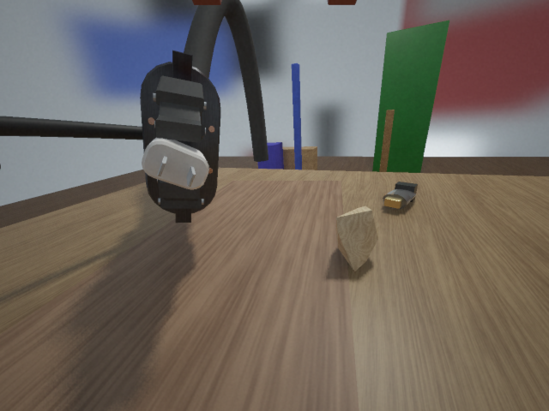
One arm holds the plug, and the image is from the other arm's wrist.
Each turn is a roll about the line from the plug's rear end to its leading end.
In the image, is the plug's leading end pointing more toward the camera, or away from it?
Toward
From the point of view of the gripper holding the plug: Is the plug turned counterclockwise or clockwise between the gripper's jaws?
Counterclockwise
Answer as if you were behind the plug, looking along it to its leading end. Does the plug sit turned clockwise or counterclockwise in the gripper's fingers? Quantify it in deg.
19 degrees counterclockwise
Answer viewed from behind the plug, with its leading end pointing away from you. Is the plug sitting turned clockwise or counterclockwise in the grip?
Counterclockwise
